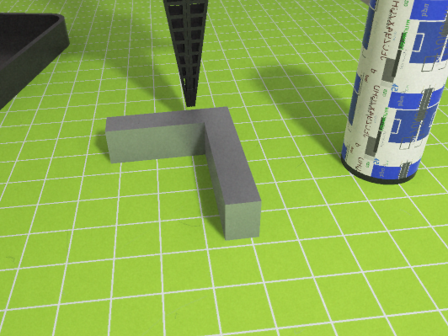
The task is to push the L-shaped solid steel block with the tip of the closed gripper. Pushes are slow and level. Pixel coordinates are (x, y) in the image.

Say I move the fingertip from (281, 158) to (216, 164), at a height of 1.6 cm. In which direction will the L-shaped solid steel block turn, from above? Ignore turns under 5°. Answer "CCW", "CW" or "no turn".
CW
